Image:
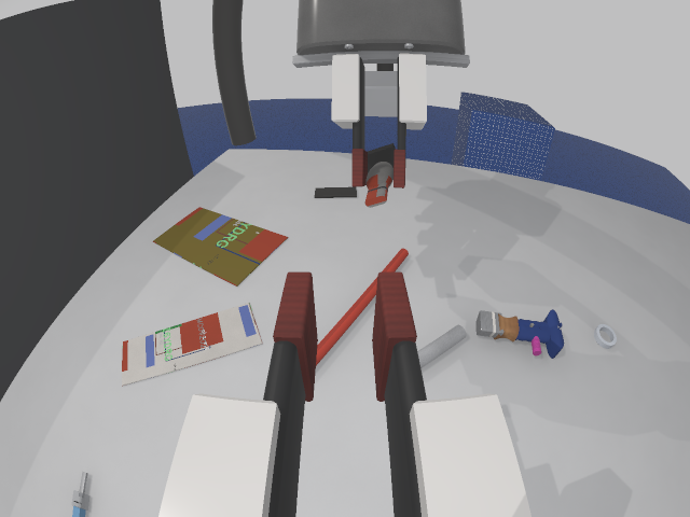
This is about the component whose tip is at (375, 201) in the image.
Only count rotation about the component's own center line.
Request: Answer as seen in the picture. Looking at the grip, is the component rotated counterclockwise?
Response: Yes
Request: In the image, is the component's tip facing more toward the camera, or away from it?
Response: Toward
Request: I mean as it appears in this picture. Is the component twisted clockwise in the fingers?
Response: No
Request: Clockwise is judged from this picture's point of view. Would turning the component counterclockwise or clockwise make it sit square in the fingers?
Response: Clockwise
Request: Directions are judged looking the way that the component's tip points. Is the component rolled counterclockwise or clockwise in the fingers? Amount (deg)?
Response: Clockwise, 19.7°
